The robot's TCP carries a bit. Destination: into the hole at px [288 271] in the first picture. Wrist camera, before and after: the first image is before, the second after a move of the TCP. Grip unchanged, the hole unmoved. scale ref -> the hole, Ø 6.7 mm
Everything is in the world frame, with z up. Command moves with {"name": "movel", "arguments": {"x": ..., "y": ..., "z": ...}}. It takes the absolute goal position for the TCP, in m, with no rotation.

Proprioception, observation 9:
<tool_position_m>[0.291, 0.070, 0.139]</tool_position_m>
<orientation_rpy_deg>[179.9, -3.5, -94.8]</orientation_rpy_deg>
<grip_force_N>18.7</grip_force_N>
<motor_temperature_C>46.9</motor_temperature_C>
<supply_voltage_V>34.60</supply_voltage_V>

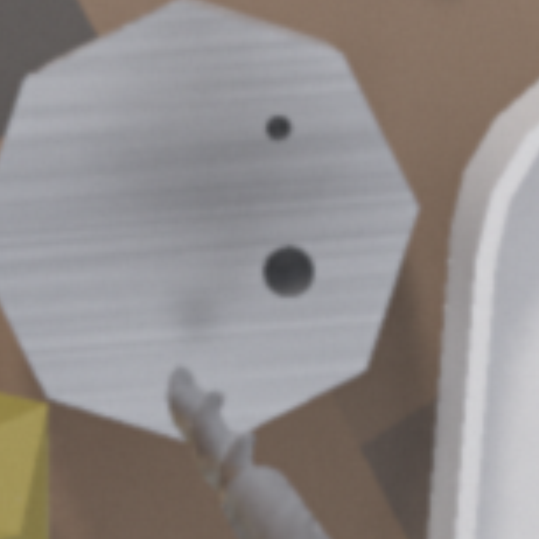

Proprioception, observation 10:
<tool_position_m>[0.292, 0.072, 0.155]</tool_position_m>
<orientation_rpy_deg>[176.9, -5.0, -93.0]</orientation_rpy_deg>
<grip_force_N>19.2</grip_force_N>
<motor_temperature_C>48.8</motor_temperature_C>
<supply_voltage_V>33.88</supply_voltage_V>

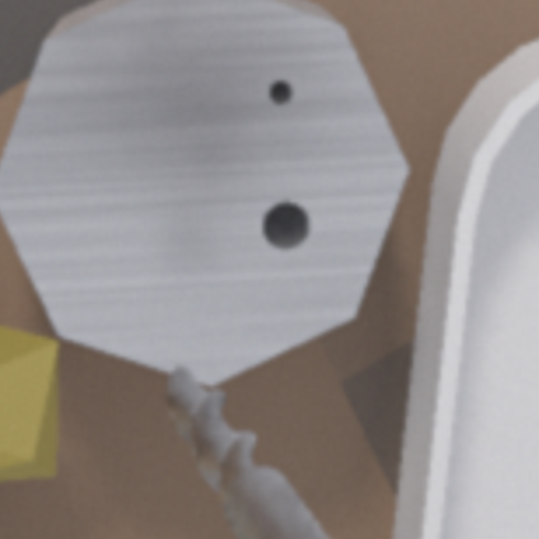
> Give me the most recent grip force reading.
19.2 N
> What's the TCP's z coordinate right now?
0.155 m
